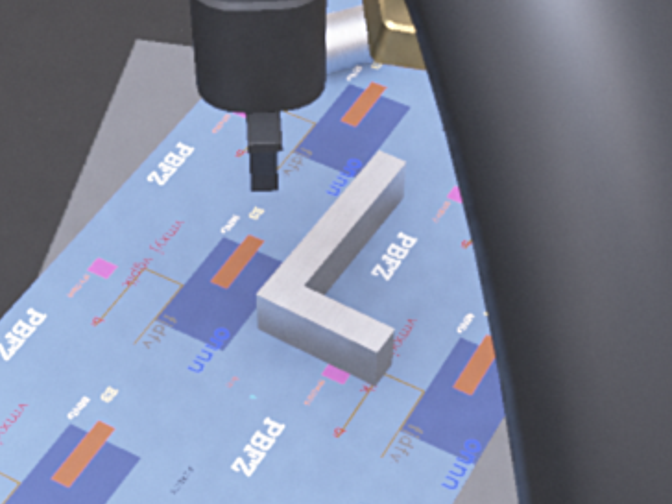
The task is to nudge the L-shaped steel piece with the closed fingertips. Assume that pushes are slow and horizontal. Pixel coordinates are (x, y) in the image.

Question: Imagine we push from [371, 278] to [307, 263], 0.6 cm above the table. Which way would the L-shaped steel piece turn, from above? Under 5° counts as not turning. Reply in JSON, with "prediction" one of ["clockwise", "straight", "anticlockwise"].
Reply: {"prediction": "anticlockwise"}
